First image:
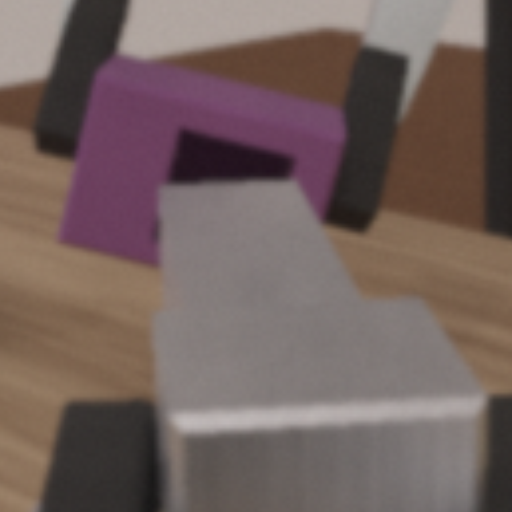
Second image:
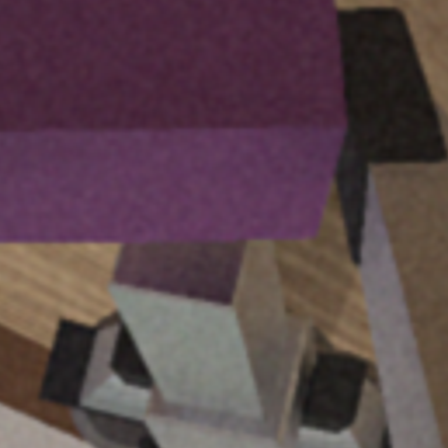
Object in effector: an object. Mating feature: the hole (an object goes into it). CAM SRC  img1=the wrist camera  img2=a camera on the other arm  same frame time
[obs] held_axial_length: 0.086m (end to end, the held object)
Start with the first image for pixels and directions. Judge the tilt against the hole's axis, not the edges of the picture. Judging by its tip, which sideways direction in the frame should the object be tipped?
Right

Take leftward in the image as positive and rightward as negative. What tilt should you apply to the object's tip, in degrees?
-7°

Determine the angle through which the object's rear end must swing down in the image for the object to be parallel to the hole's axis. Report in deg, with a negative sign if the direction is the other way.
-2

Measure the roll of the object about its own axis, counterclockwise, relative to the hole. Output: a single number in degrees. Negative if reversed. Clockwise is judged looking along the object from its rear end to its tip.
16

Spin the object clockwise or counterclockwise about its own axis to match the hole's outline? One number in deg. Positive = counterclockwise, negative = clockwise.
-16

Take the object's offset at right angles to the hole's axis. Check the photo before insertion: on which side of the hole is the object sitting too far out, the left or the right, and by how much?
The right, 2.0 mm

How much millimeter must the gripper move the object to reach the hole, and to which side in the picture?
2.0 mm to the left
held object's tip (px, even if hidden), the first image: [228, 247]
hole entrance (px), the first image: [223, 199]
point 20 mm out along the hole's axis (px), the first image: [216, 229]
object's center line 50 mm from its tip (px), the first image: [275, 387]
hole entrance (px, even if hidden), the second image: [174, 133]
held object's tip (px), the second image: [186, 238]
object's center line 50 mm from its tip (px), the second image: [222, 349]
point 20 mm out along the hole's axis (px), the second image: [171, 205]
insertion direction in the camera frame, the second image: [0.02, -0.52, -0.85]
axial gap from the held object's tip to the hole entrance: 29.7 mm
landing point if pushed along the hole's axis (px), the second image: [191, 136]
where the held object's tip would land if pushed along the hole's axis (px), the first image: [237, 199]
